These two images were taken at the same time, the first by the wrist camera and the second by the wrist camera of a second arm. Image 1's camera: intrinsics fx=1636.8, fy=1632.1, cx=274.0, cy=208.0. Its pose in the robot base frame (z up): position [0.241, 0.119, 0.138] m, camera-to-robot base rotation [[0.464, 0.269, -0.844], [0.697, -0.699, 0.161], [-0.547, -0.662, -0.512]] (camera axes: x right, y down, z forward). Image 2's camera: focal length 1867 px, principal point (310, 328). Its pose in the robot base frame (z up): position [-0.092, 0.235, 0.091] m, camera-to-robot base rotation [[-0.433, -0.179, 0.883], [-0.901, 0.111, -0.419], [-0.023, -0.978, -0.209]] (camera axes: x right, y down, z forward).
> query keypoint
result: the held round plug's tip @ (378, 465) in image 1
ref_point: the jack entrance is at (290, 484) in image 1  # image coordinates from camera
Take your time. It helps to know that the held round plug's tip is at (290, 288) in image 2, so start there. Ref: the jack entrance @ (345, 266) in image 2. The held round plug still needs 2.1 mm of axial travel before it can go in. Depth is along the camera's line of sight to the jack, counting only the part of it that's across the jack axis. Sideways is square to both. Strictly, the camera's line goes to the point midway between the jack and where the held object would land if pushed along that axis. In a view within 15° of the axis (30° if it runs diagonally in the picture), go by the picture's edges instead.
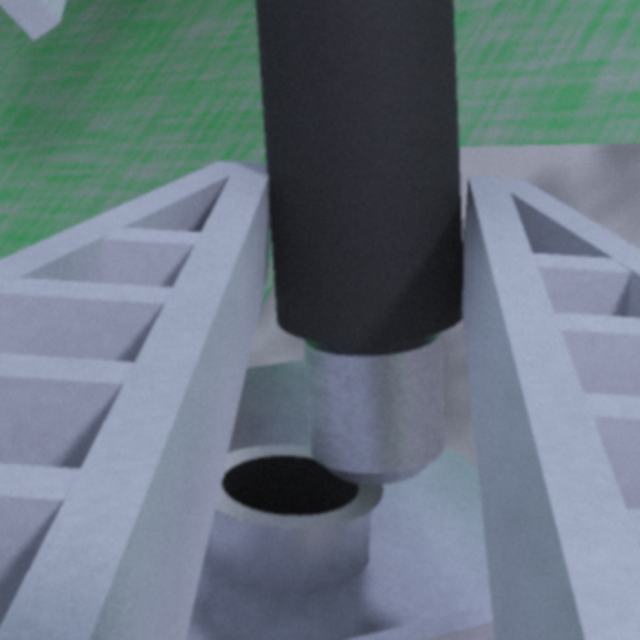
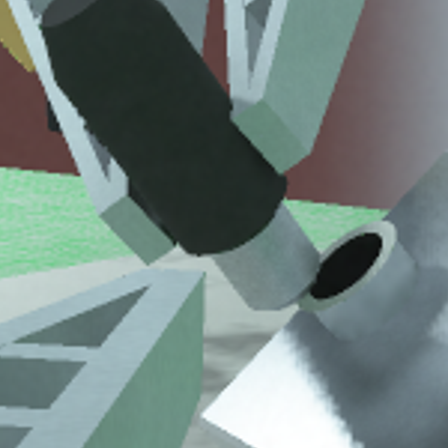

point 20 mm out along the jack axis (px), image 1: (301, 271)
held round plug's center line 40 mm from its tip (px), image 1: (355, 15)
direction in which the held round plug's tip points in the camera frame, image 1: [0.06, 0.97, 0.23]
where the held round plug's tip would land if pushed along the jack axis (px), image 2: (299, 299)
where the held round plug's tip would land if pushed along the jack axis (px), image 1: (377, 487)
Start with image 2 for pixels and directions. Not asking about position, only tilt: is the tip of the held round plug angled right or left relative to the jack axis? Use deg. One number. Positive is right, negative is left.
-5.1
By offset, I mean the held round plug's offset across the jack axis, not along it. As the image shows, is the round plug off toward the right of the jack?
No
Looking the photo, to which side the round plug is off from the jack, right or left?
Left
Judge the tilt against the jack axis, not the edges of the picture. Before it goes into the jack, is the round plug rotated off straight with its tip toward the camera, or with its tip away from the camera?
It's rotated with its tip away from the camera.
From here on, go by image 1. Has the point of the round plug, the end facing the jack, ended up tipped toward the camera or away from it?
Toward the camera
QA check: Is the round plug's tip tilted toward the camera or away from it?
The tip is tilted 2.6° toward the camera.
